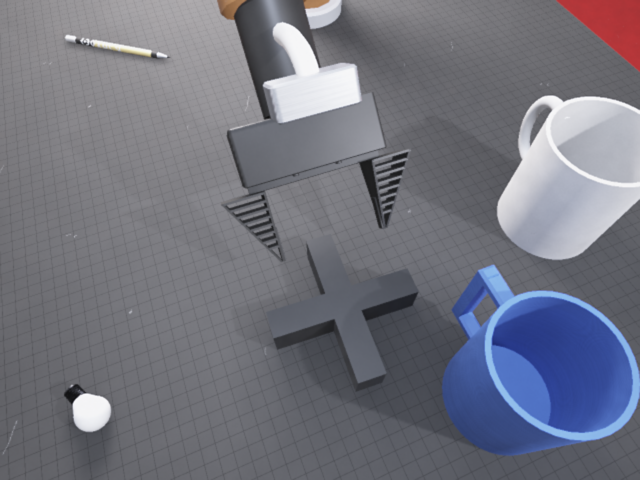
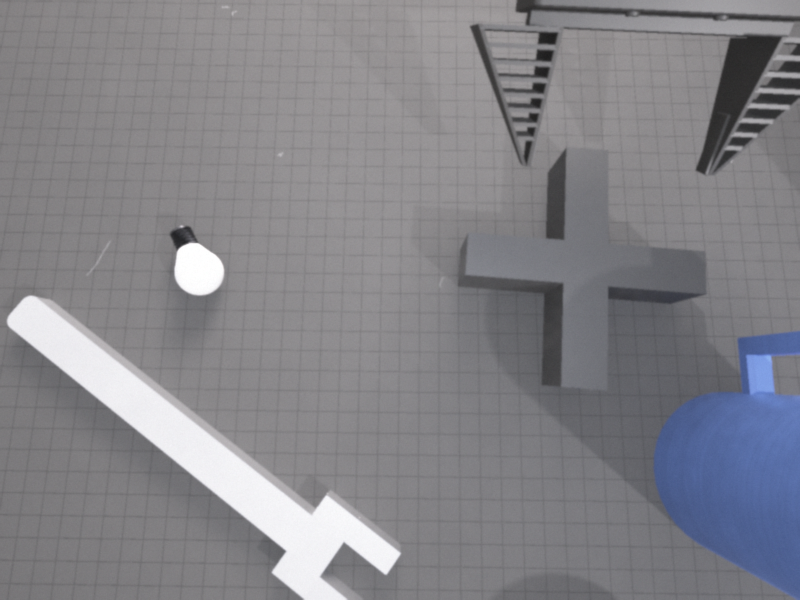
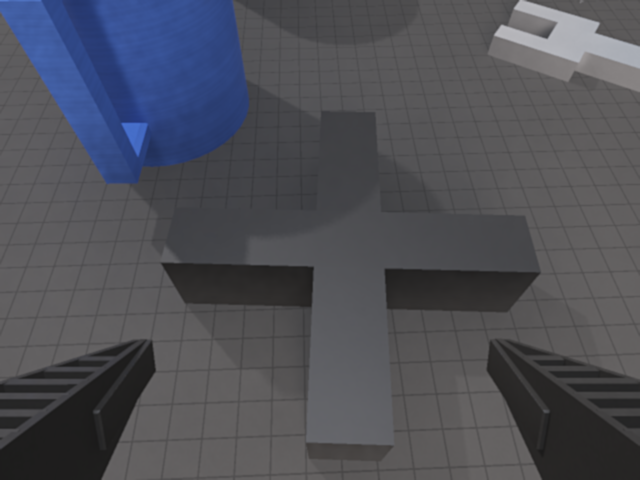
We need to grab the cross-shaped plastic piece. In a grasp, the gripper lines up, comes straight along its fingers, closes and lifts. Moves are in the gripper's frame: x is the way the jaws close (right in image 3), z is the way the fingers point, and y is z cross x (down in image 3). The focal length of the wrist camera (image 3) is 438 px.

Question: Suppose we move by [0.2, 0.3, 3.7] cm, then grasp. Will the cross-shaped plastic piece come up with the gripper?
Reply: Yes

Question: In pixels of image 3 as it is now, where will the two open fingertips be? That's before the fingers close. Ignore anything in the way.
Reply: [203, 302] and [452, 302]
